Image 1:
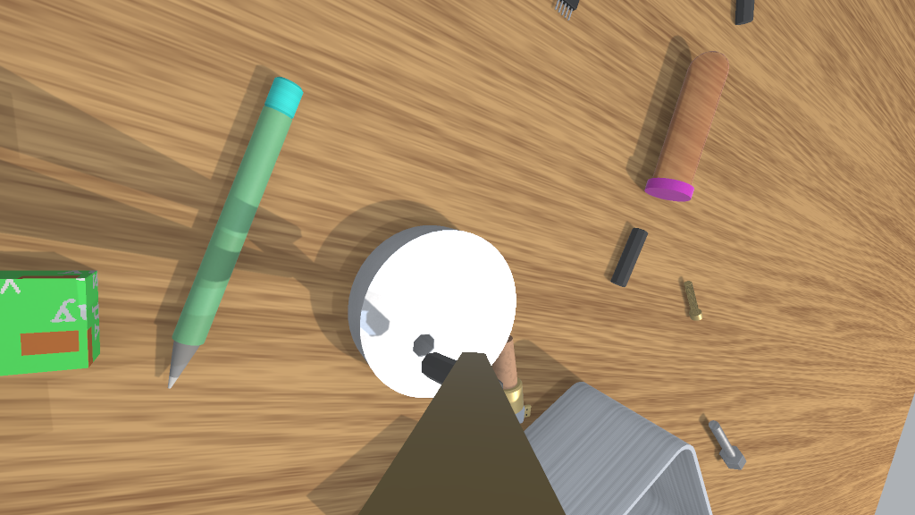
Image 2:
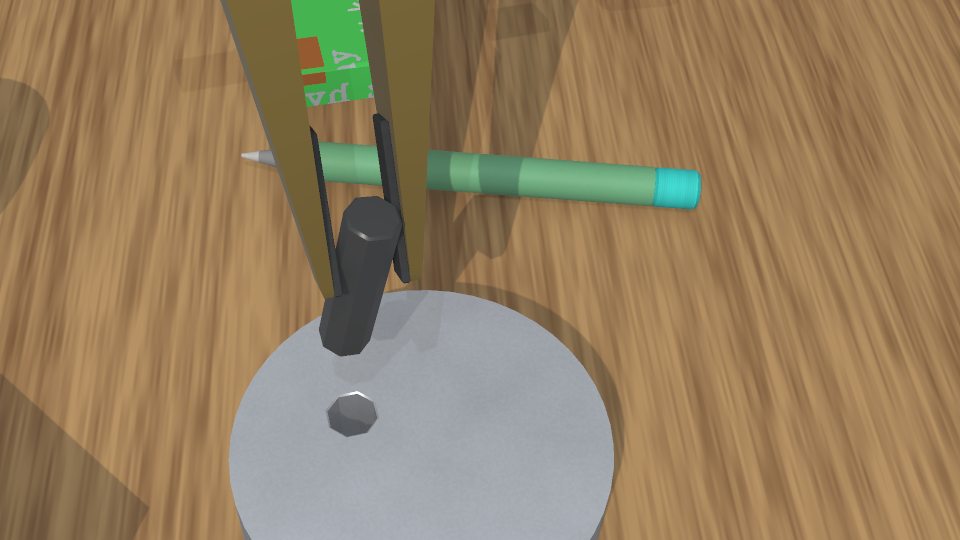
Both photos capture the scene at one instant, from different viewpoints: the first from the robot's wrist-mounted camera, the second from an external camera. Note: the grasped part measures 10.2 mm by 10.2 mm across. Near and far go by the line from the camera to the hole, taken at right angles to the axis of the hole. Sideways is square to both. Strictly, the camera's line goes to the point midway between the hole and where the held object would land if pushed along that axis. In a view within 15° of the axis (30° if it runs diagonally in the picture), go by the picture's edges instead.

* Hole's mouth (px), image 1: (423,345)
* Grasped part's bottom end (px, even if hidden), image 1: (431,364)
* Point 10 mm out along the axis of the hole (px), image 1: (432,353)
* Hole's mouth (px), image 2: (352,413)
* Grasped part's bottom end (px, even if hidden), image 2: (344,336)
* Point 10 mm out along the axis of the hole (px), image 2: (350,389)
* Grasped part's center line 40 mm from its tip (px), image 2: (372,219)
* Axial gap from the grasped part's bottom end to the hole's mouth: 21.4 mm
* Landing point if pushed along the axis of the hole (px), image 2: (348,391)
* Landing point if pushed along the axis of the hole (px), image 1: (412,345)
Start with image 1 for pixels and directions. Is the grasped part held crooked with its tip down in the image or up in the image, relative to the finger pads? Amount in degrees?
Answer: Down, 8°
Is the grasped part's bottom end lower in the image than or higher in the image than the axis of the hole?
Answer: Lower
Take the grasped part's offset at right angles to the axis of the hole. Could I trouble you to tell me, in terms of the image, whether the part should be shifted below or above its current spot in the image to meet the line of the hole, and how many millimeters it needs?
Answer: Above, 3.9 mm
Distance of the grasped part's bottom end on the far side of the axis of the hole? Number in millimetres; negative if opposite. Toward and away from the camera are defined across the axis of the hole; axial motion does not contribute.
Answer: -4.6
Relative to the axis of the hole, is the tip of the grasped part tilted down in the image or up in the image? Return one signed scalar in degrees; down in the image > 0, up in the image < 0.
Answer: 10
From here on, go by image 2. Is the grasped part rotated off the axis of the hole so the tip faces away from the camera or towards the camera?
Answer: Away
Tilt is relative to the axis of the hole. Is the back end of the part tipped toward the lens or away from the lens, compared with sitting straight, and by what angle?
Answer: Toward the lens, 3°
